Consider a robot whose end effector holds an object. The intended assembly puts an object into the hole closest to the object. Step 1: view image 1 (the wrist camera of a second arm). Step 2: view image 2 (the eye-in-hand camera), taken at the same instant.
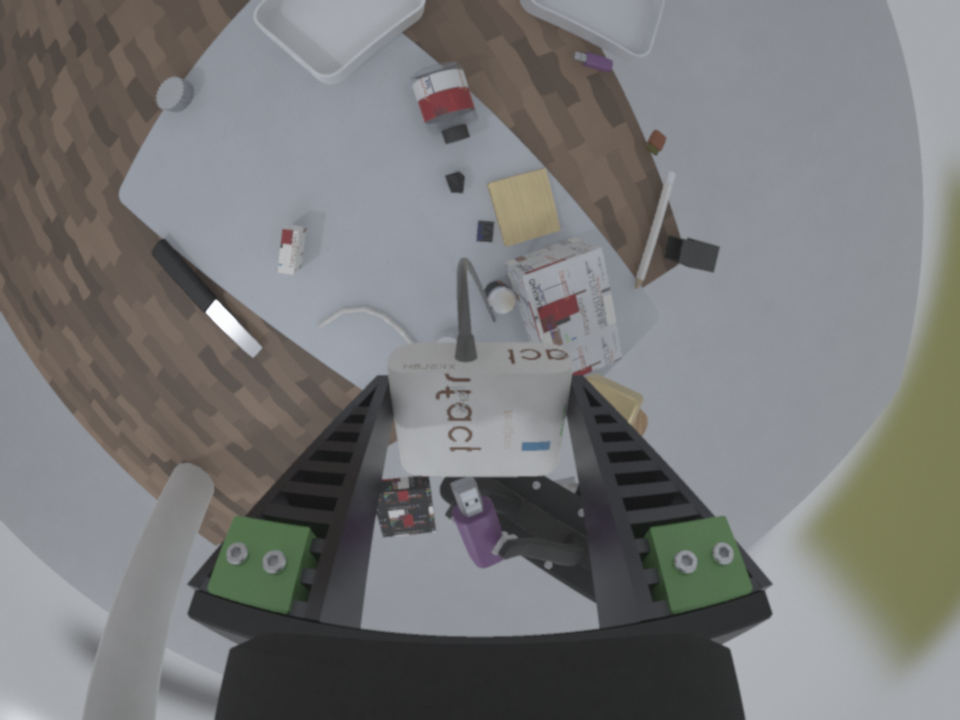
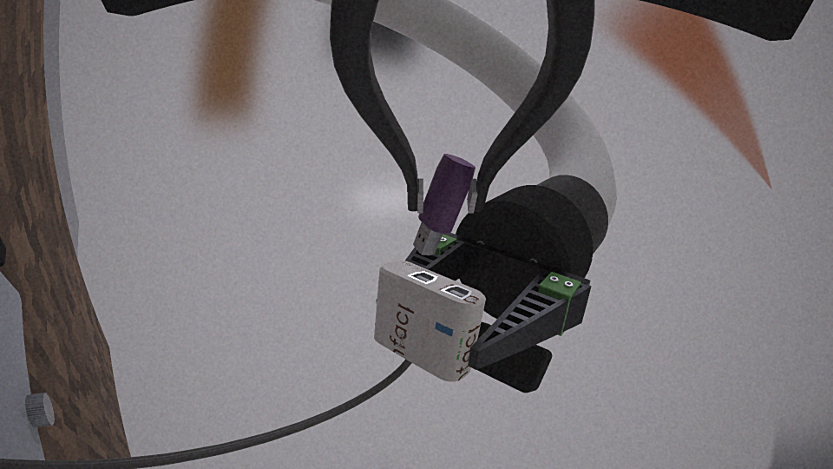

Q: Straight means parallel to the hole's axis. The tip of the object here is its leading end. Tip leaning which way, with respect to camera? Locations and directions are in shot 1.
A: Away from the camera.
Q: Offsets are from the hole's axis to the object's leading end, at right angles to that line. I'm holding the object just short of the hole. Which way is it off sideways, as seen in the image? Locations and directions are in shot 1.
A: Left.
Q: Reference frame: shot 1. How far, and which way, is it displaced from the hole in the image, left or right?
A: 2 mm left
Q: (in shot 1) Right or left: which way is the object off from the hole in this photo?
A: It's off to the left.
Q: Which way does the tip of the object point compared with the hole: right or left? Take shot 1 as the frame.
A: Left
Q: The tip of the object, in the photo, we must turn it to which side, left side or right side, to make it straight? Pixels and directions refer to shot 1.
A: right
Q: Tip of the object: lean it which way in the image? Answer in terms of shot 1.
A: Right
